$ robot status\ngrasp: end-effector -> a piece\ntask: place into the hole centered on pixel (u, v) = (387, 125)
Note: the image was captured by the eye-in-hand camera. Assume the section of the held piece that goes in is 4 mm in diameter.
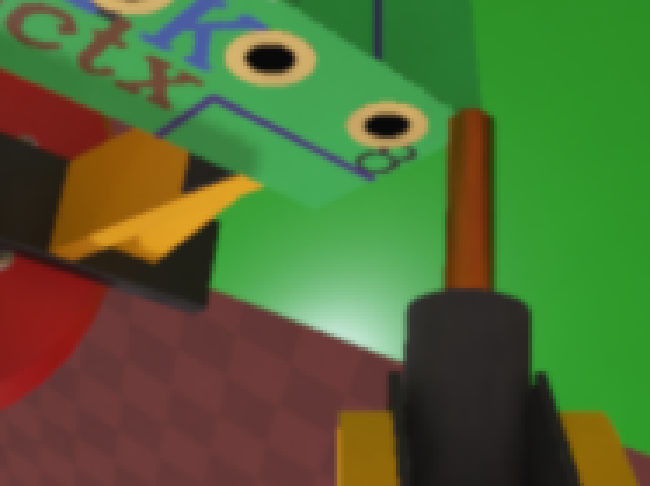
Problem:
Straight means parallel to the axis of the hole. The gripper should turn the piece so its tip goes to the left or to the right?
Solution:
So the tip goes to the left.

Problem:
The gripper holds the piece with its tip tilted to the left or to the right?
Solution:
The tip is tilted to the right.

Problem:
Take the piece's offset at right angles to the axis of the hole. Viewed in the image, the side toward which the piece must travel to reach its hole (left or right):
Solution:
Left

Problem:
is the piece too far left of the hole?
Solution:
no

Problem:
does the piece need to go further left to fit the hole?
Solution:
yes

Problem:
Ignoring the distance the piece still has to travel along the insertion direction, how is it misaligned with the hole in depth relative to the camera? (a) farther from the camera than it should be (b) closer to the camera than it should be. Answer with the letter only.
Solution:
b

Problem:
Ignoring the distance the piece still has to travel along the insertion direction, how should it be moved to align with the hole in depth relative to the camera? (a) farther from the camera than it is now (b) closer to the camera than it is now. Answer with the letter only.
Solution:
a

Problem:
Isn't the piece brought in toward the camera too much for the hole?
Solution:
Yes
